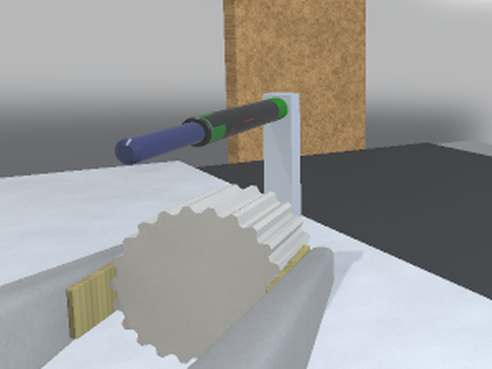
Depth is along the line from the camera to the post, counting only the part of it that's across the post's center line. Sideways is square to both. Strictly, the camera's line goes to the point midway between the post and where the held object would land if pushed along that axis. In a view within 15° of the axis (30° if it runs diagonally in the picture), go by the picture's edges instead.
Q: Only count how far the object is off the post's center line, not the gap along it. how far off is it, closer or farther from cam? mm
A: closer, 11 mm
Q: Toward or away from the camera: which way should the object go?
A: Away from the camera
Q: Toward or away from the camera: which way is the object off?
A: Toward the camera
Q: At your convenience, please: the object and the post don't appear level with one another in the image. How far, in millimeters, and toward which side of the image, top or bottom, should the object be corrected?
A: Toward the top, 34 mm
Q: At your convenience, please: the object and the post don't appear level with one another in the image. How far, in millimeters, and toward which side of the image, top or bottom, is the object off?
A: Toward the bottom, 34 mm
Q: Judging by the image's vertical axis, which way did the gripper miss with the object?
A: Down
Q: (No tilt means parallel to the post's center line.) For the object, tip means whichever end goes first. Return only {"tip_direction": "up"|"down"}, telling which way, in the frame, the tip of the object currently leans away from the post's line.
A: {"tip_direction": "down"}
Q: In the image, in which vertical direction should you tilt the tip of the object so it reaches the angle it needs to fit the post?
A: Up
